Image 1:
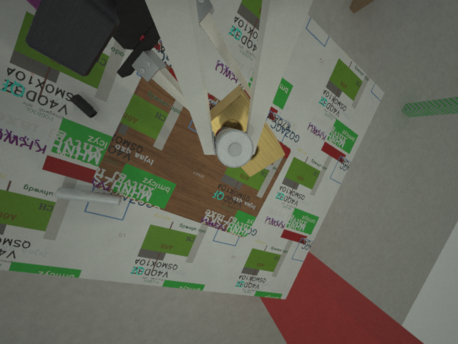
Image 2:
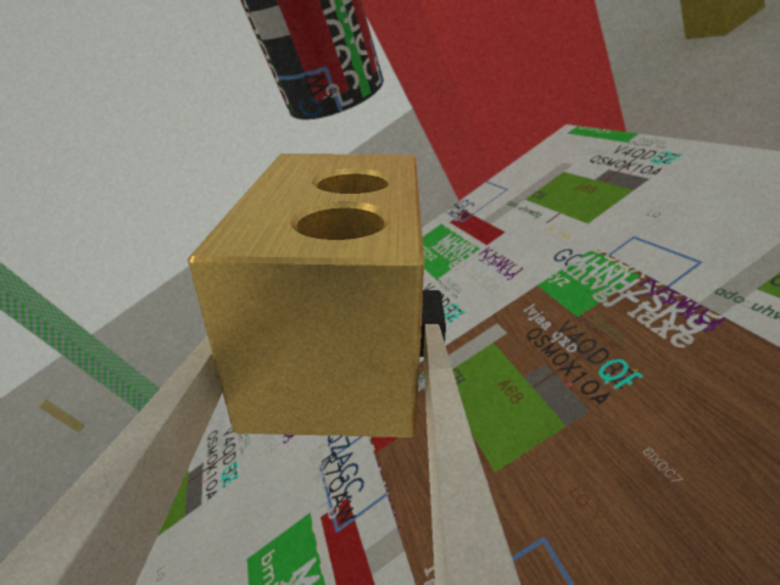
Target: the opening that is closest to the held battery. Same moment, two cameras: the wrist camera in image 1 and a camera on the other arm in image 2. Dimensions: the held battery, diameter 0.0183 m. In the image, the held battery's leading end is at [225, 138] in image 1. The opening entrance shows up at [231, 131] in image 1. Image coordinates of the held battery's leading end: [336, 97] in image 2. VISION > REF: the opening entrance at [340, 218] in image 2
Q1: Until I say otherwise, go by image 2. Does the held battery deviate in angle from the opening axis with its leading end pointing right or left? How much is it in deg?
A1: Right, 17°
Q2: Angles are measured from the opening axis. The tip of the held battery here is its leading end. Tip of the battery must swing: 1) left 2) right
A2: 1
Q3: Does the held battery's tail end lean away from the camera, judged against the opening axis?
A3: No
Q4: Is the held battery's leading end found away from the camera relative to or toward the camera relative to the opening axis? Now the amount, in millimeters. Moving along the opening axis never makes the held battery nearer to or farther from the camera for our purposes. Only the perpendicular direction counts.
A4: Toward, 7 mm
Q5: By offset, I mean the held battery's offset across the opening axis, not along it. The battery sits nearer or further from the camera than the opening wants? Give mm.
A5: Nearer, 7 mm.
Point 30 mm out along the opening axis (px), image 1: [232, 144]
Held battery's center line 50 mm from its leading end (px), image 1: [231, 145]
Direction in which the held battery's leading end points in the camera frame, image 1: [-0.09, -0.29, 0.95]
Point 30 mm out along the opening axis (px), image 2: [332, 72]
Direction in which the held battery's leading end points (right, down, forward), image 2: [0.27, 0.70, 0.66]
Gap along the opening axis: 27 mm
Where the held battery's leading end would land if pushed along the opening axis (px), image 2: [344, 230]
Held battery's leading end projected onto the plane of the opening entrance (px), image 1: [226, 126]
